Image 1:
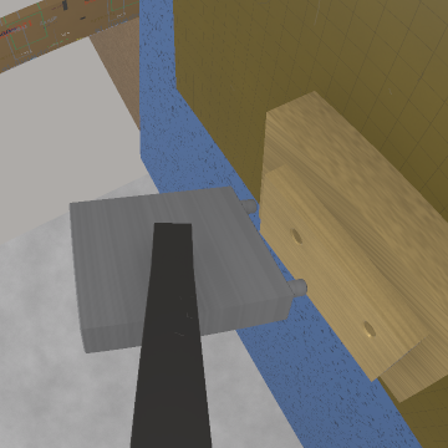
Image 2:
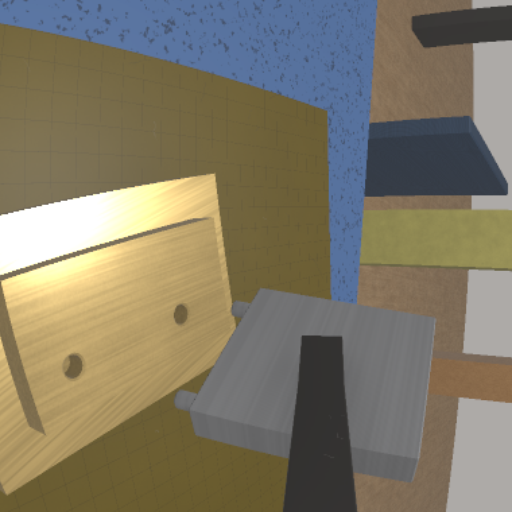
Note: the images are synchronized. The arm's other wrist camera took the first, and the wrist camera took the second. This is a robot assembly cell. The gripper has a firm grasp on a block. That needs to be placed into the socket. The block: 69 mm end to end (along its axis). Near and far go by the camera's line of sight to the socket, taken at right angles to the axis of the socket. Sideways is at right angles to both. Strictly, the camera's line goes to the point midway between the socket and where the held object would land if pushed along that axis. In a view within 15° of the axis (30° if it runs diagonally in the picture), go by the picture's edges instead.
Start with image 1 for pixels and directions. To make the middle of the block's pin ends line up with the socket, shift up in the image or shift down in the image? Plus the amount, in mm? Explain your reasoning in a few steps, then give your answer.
Leading end at (277, 242), socket at (331, 281)
Gap along the axis ≈ 11.2 mm
Pushed straight in, it lands at (303, 227)
Its miss has a component of 61.0 px up in the image
Scale that way ≈ 2.79 px/mm
Offset = 61.0 / 2.79 = 21.9 mm
=> Down, 21.9 mm
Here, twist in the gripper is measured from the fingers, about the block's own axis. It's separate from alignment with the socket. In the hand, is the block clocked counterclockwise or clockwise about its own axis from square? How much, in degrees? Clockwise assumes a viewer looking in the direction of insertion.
Counterclockwise, 1 deg
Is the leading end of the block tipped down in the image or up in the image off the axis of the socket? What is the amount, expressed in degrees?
Down, 19 deg
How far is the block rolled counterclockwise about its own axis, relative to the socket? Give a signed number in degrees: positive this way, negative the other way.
16
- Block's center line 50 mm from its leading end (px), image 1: (132, 262)
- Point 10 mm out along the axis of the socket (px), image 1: (309, 296)
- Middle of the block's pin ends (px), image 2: (207, 349)
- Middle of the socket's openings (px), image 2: (132, 338)
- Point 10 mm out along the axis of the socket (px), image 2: (154, 342)
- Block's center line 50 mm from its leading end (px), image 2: (363, 380)
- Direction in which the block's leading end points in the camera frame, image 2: [-0.98, -0.16, 0.13]
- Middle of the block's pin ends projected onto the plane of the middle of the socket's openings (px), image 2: (182, 345)
